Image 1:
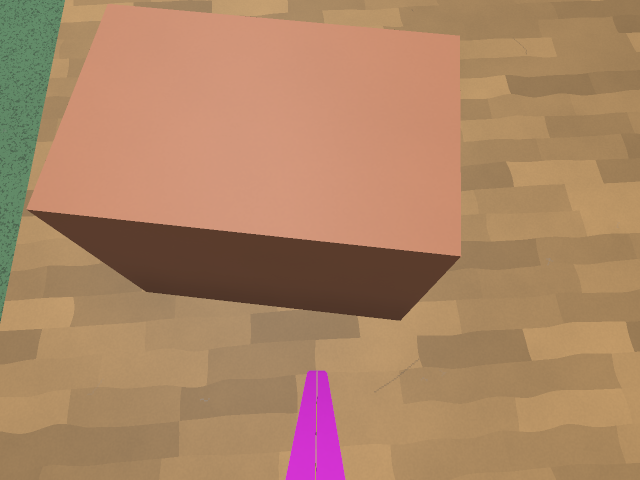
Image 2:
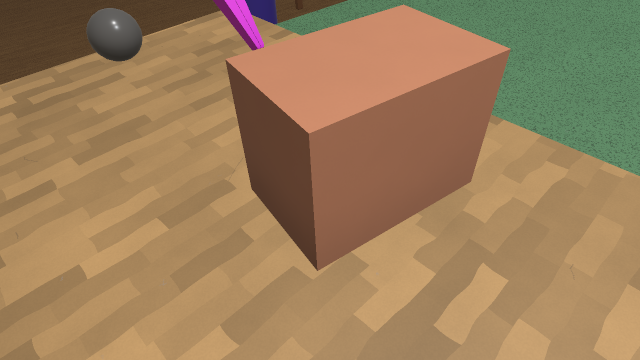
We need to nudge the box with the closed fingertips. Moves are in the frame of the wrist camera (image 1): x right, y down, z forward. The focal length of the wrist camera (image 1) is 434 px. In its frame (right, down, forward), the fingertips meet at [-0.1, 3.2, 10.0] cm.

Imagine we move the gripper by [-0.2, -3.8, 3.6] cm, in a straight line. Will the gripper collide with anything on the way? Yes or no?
Yes

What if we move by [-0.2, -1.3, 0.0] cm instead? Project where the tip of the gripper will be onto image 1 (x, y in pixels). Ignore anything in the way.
[309, 321]
